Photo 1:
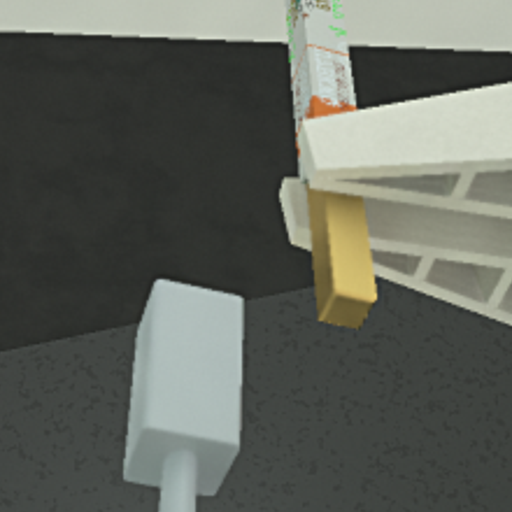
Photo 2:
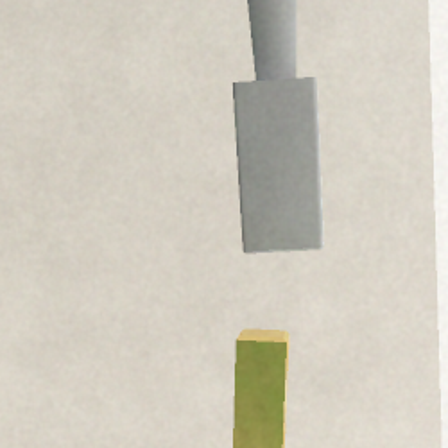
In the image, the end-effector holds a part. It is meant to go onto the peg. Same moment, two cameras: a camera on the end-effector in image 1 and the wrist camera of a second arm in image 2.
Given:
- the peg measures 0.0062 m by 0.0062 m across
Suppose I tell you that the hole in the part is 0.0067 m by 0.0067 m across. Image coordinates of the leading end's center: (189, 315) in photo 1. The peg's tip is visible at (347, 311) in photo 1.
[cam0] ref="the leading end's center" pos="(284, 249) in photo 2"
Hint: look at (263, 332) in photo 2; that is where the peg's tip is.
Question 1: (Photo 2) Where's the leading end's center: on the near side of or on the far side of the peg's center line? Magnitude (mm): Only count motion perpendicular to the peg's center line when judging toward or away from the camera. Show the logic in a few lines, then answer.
Photo 2: leading end at (284, 249), peg at (263, 332)
Photo 1: leading end at (189, 315), peg at (347, 311)
Let g be the gap along the axis, d the offset away from photo 2's camera, and s the offset to the right in photo 2
s ≈ 2.4 mm
In photo 2 it looks 12.4 mm out along the axis: 0.99 g + 0.17 d = 12.4
In photo 1 it looks -19.9 mm across the axis (right is positive): -0.92 d + 0.39 s = -19.9
Solving: g = 8.6 mm, d = 22.6 mm
Answer: far side, 22.6 mm
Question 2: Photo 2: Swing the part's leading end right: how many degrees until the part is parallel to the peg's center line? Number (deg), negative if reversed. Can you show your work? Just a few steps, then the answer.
Leading end at (284, 249)
30 mm back along its center line: (273, 30)
If it were straight, that would be at (293, 30)
The difference has a component of 20.0 px left
At about 7.21 px/mm, that's 20.0 / 7.21 = 2.8 mm
Its tail end leans asin(2.8 / 30) = 5° that way, so its leading end points right
Answer: -5
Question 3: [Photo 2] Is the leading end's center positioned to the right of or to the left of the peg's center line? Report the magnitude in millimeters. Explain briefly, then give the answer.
Leading end at (284, 249), peg at (263, 332)
Gap along the axis ≈ 8.6 mm
Pushed straight on, it lands at (282, 307)
Its miss has a component of 17.9 px right
Scale that way ≈ 7.33 px/mm
Offset = 17.9 / 7.33 = 2.4 mm
Answer: right, 2.4 mm
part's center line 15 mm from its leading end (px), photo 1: (183, 409)
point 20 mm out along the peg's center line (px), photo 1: (359, 420)
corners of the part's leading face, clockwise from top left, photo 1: (156, 276), (245, 295), (219, 352), (135, 335)
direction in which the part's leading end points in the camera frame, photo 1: [0.06, -0.82, 0.56]
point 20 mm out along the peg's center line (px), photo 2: (269, 165)
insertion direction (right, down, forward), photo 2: [-0.04, 0.97, 0.24]
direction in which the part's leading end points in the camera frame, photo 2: [0.06, 0.97, 0.22]
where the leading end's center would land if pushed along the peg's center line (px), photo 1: (190, 271)
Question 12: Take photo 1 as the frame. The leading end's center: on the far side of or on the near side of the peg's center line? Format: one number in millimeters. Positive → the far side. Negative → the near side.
-9.1
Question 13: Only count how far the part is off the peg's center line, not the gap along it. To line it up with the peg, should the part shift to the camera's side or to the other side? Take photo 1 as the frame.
the other side
